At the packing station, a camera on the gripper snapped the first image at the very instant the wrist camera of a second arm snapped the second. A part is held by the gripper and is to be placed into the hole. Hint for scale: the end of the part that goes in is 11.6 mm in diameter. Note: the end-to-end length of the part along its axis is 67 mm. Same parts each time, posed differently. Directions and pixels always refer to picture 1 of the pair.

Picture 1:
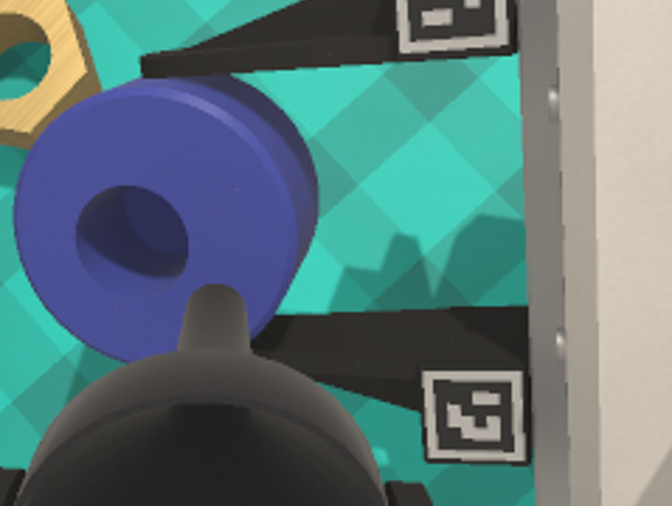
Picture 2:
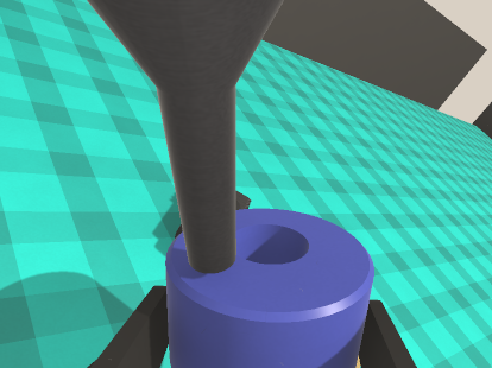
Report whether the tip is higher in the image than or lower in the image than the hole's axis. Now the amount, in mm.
Lower, 9.5 mm

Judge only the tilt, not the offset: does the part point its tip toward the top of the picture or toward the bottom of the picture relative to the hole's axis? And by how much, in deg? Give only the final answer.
Up, 1°
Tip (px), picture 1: (216, 311)
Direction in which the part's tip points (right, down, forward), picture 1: [-0.06, -0.32, 0.94]

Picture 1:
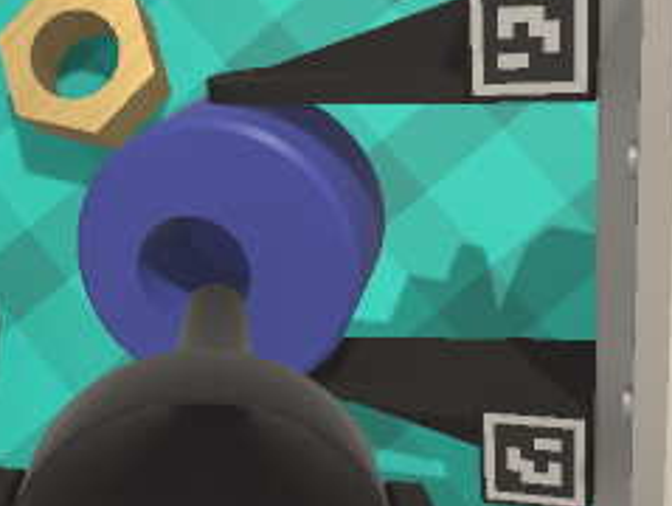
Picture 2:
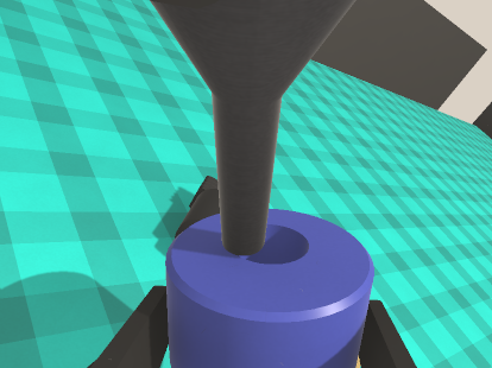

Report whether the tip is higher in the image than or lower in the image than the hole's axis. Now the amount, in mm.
Lower, 5.3 mm

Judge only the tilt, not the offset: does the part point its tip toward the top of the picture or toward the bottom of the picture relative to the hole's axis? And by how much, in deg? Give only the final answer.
Down, 2°
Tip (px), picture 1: (216, 311)
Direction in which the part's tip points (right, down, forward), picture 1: [-0.06, -0.32, 0.94]

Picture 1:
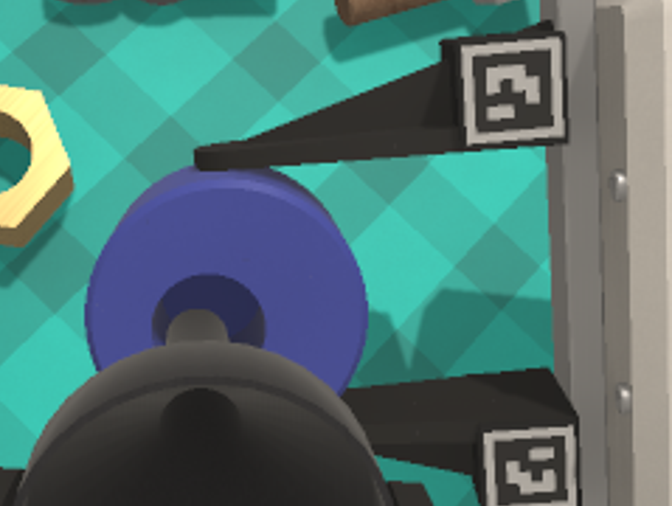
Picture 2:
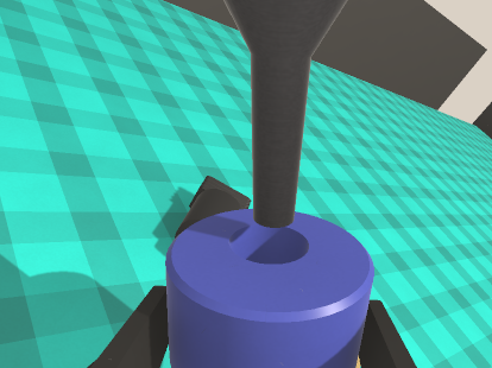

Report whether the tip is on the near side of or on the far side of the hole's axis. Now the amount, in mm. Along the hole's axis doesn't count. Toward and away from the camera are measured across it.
Near side, 0.2 mm

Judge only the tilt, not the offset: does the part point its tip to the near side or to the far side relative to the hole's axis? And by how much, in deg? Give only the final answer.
Near side, 1°
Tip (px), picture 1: (197, 337)
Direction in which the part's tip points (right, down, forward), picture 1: [-0.11, -0.25, 0.96]

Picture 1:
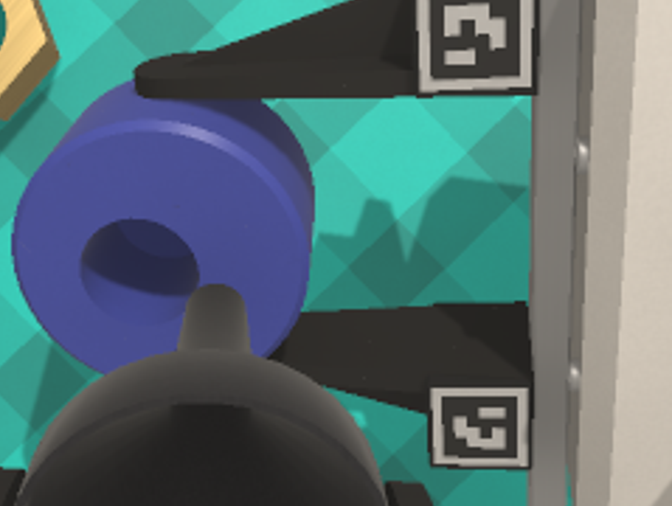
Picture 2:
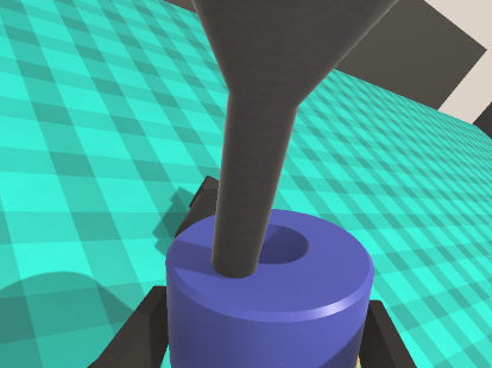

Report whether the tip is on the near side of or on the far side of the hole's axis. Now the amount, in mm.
Far side, 1.6 mm

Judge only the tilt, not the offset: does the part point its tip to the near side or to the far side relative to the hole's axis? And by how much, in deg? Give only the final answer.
Far side, 9°
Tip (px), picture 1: (216, 311)
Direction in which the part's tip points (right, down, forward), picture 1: [-0.06, -0.32, 0.94]
